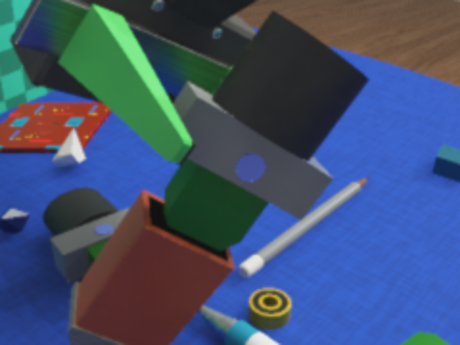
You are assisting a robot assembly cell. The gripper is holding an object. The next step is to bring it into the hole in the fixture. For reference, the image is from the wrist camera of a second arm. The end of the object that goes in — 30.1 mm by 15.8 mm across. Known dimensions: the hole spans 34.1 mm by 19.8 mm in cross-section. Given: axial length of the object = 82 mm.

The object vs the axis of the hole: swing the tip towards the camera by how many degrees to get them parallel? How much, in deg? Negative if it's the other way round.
-7
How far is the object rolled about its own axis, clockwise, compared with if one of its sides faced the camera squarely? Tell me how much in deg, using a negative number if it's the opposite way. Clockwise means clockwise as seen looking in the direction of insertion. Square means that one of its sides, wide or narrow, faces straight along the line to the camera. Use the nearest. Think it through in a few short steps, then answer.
Across its tip, its midline runs from (165, 218) to (217, 243)
Square to the camera, that would run from (166, 213) to (217, 248)
So it's rolled about 24° counterclockwise
Final answer: -24
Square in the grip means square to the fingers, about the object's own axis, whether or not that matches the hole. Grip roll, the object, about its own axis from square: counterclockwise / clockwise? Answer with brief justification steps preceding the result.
Across its tip, its midline runs from (165, 218) to (217, 243)
Square in the fingers, that would run from (170, 226) to (212, 235)
So it's rolled about 26° clockwise
Final answer: clockwise
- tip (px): (192, 230)
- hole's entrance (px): (188, 228)
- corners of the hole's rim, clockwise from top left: (148, 195), (221, 231), (228, 262), (150, 224)
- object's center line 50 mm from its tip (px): (269, 118)
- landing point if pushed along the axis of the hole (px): (189, 234)
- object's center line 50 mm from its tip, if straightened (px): (275, 126)
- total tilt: 8°
